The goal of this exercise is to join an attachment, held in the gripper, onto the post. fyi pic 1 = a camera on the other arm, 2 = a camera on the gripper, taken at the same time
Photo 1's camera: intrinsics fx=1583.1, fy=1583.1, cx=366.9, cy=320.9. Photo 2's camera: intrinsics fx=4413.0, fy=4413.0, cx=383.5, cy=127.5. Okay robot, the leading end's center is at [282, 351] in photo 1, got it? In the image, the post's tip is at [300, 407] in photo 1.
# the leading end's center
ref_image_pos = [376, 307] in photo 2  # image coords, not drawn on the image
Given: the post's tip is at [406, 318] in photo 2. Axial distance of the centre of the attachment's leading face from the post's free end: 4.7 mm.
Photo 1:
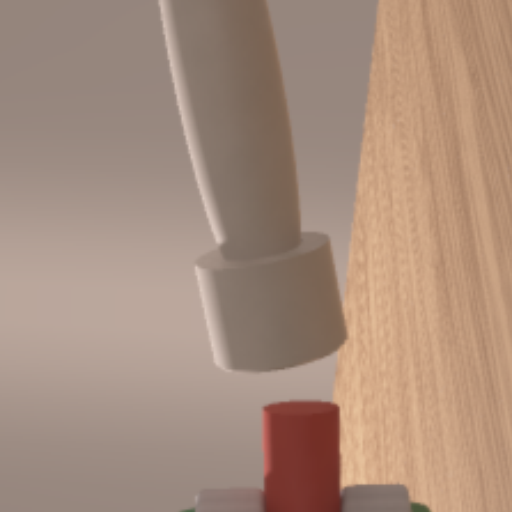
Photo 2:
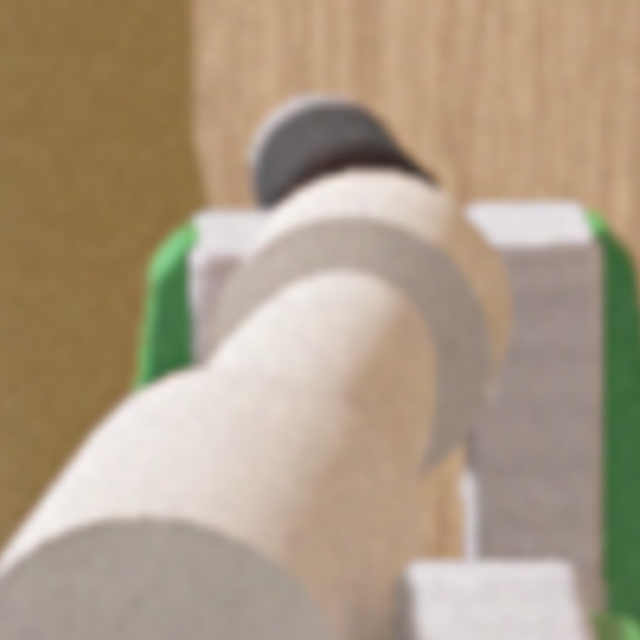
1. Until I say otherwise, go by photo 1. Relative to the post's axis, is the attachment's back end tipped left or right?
left

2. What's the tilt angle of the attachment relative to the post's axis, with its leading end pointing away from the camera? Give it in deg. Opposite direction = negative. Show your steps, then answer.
If it were straight, the attachment would be seen about 82° from end-on
It's seen about 75° from end-on
Its back end leans 82 - 75 = 7° toward the camera, so its leading end points away from the camera
Answer: 7

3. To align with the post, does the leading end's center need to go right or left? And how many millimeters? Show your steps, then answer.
Leading end at [282, 351], post at [300, 407]
Gap along the axis ≈ 4.7 mm
Pushed straight on, it lands at [283, 405]
Its miss has a component of 17.3 px left
Scale that way ≈ 11.55 px/mm
Offset = 17.3 / 11.55 = 1.5 mm
Answer: right, 1.5 mm

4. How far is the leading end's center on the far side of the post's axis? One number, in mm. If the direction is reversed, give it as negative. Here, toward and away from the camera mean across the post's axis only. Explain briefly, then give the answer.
Leading end at [282, 351], post at [300, 407]
Gap along the axis ≈ 4.7 mm
Pushed straight on, it lands at [283, 405]
Its miss has a component of 2.0 px away from the camera
Scale that way ≈ 2.07 px/mm
Offset = 2.0 / 2.07 = 1.0 mm
Answer: 1.0
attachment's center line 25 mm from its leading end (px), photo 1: [225, 65]
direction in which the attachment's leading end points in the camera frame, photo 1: [0.17, 0.95, 0.25]
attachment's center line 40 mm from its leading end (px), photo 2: [238, 555]
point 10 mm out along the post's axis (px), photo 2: [418, 339]
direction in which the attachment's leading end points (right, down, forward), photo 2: [0.12, -0.17, 0.98]
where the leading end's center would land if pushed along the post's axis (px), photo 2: [372, 297]
